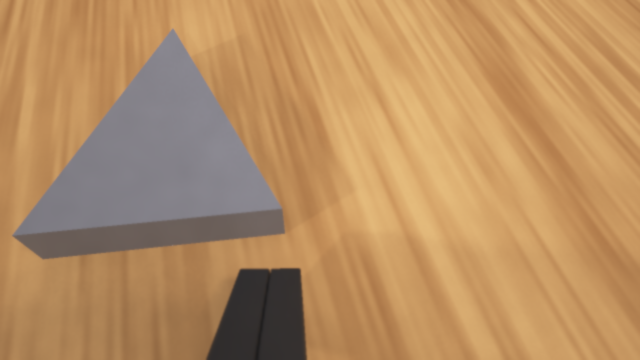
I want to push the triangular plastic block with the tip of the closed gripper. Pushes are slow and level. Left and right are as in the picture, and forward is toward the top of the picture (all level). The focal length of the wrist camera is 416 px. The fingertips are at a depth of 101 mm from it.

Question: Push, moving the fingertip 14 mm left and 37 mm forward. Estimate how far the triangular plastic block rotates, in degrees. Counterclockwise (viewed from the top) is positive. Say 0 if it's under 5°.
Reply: 13
